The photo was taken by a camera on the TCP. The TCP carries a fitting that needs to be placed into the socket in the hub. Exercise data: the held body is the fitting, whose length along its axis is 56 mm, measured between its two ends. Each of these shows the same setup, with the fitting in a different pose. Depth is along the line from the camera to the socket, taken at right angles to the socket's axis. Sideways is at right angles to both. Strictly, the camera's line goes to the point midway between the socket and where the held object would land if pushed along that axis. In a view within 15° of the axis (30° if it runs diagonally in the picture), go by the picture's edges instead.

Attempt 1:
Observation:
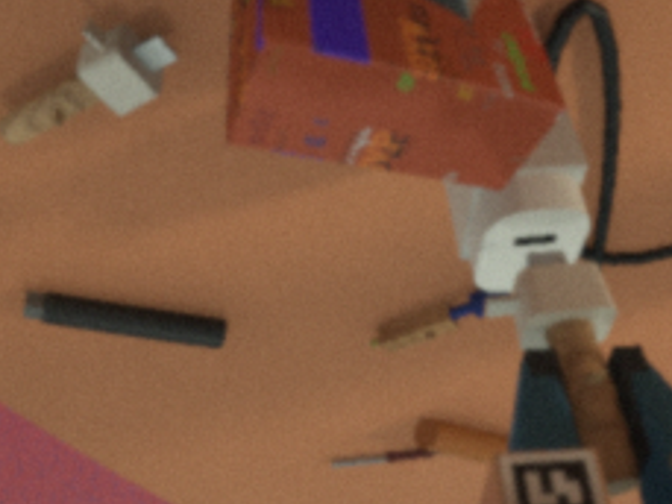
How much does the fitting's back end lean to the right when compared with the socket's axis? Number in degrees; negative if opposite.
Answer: 2
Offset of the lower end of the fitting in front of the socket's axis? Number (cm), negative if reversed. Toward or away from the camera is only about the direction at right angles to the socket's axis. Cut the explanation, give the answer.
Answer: 0.3
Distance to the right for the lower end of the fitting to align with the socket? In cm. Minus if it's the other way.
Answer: -0.1
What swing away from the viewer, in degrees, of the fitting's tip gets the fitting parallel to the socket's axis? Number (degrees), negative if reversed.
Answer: -7
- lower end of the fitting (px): x=544, y=254
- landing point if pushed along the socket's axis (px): x=538, y=231

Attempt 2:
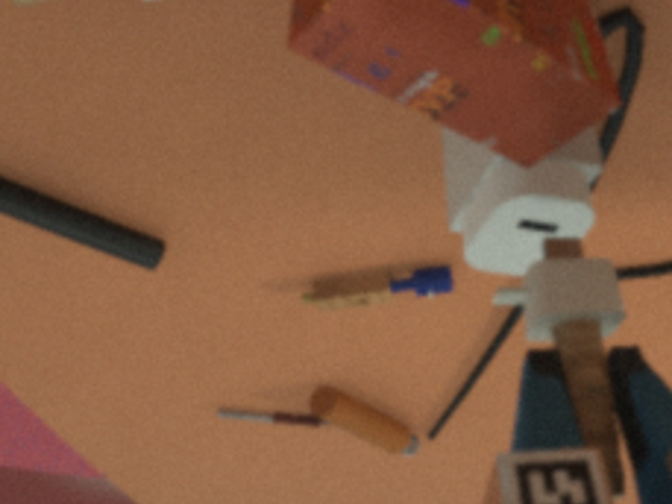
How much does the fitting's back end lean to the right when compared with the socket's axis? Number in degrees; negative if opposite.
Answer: 2
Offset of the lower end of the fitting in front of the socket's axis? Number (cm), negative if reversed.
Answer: 0.7
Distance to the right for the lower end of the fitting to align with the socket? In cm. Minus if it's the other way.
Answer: -0.5
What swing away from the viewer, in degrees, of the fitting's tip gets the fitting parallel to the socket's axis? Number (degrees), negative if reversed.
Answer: 1
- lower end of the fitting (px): x=560, y=240
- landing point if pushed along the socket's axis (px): x=555, y=206

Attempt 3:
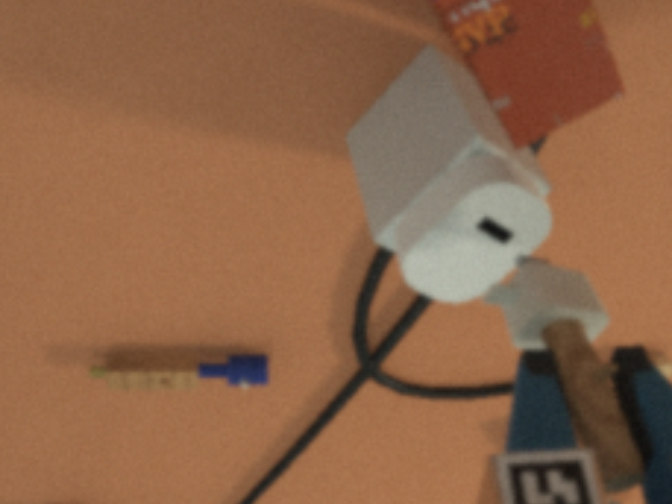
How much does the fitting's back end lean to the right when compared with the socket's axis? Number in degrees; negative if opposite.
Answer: -1
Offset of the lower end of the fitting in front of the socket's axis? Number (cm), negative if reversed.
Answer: -0.8
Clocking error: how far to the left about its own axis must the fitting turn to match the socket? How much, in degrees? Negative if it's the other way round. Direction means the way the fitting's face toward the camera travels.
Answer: -16
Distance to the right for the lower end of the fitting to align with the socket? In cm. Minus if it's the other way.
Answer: -0.5
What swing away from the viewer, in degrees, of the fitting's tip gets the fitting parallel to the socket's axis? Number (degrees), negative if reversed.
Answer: 2
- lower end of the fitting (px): x=531, y=259
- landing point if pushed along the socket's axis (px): x=524, y=245

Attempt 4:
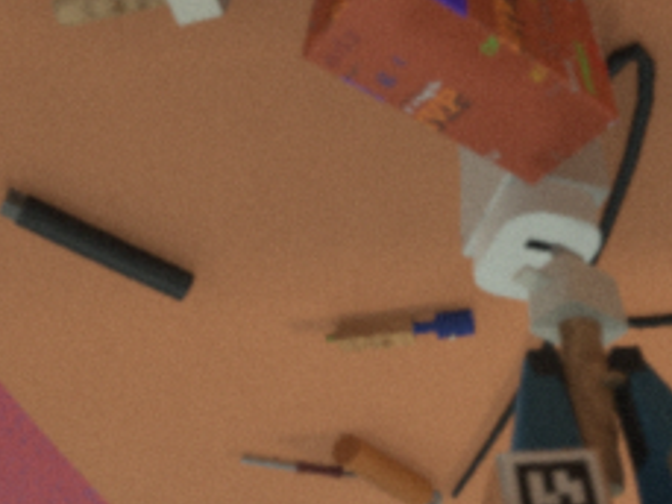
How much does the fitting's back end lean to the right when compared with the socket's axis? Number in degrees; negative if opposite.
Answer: 2
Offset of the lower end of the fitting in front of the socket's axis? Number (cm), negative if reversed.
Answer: 0.8
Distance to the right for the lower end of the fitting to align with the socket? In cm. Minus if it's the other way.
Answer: -0.5
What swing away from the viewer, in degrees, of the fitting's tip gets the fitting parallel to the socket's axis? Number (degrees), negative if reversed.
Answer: -2
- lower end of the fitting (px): x=567, y=251
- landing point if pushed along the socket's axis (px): x=563, y=224

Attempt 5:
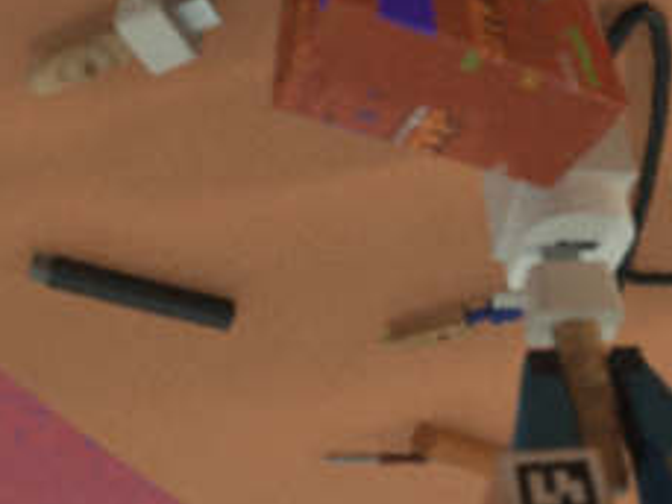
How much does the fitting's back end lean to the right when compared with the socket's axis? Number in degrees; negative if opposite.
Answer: 1
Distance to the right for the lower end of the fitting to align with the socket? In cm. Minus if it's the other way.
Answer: 0.4
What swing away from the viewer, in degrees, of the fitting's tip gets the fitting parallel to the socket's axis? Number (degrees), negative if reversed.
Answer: -3
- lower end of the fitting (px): x=558, y=248
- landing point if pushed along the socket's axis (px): x=558, y=247

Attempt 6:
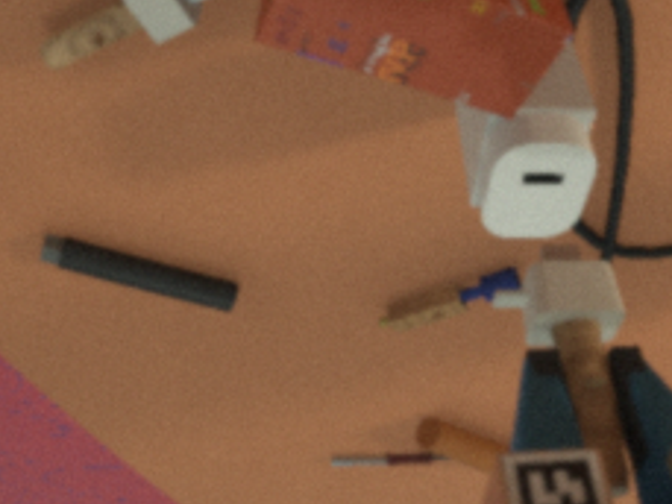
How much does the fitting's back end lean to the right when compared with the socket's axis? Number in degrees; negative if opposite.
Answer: 0
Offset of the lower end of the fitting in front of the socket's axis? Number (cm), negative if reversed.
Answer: 0.0
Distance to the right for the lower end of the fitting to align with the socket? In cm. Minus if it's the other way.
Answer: 0.0
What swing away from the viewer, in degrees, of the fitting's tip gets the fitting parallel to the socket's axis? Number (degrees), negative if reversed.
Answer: 0
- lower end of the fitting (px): x=558, y=248
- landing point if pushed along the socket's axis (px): x=543, y=178

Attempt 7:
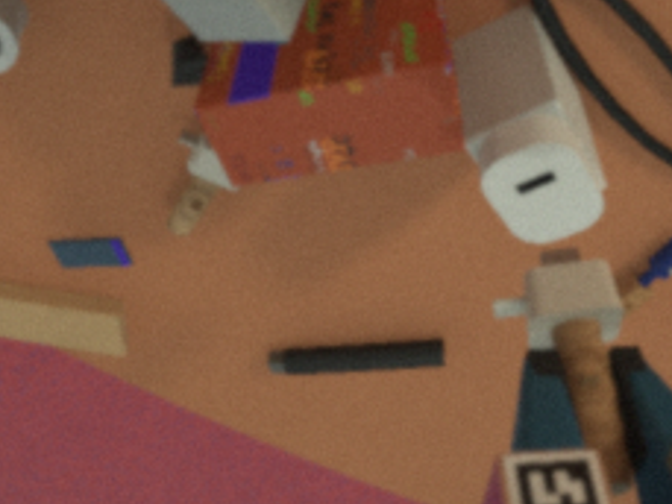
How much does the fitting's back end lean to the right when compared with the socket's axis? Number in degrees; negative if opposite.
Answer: 1
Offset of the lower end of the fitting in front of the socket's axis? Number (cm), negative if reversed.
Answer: 0.1
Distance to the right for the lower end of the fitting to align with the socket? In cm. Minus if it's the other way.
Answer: -0.2
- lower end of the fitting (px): x=558, y=252
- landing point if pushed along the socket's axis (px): x=543, y=178

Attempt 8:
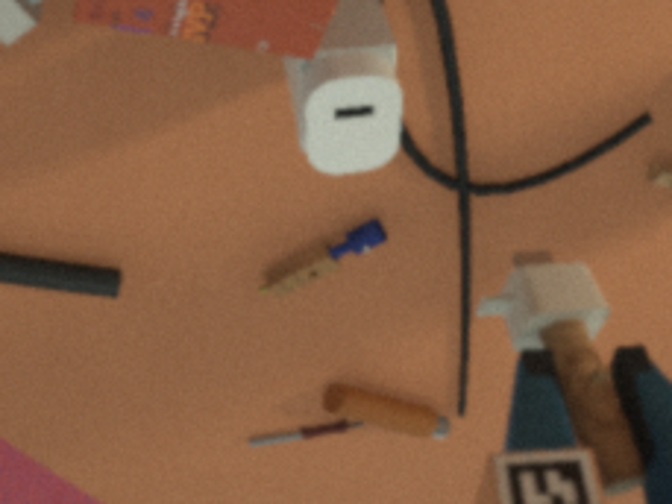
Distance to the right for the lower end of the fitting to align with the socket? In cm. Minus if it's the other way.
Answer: -2.8
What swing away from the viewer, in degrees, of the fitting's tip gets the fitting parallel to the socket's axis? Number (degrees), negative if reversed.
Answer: -3
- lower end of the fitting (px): x=530, y=254
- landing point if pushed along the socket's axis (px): x=462, y=95
